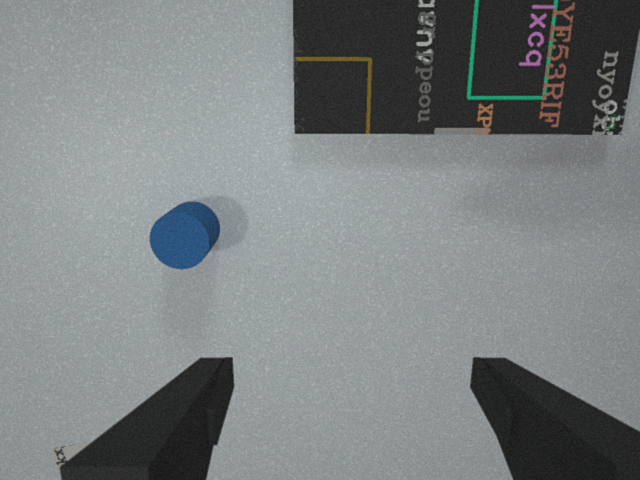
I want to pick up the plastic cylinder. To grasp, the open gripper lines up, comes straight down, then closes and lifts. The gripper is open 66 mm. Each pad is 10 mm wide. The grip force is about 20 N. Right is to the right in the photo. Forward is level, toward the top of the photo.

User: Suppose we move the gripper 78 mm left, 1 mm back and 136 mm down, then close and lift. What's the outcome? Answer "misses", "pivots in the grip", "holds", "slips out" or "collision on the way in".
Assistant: holds
